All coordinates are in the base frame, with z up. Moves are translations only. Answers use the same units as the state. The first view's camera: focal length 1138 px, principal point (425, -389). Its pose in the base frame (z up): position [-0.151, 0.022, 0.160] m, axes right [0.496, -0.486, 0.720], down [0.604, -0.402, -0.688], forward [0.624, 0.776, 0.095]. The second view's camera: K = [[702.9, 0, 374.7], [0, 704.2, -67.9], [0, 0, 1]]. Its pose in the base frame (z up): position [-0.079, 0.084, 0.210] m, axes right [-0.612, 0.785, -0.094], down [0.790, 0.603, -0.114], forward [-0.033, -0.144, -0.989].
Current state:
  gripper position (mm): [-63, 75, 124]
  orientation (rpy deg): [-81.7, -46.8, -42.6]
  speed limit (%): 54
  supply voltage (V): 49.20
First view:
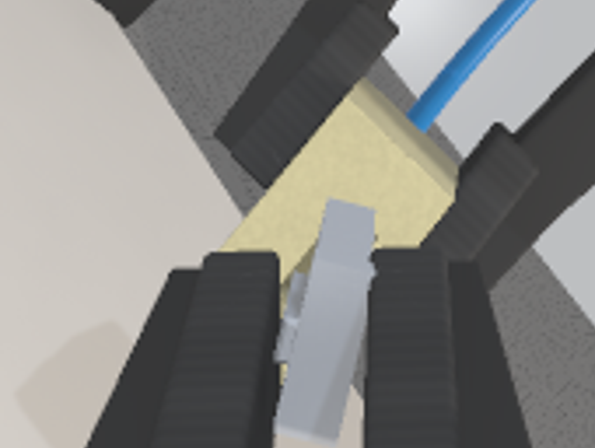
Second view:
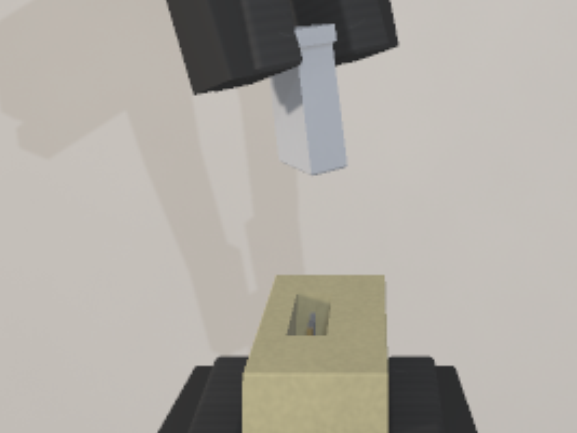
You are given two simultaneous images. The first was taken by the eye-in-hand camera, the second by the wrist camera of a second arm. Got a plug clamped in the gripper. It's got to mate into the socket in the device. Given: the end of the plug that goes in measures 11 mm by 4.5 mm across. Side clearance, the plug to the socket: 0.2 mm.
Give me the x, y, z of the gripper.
[-63, 75, 124]
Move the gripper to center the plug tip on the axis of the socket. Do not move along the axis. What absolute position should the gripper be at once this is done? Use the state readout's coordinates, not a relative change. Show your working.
Now at [-63, 75, 124]
Move by [0, -1, -6]
x: -63 + 0 = -63
y: 75 - 1 = 74
z: 124 - 6 = 118
Final answer: [-63, 74, 118]
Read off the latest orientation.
[-81.7, -46.8, -42.6]
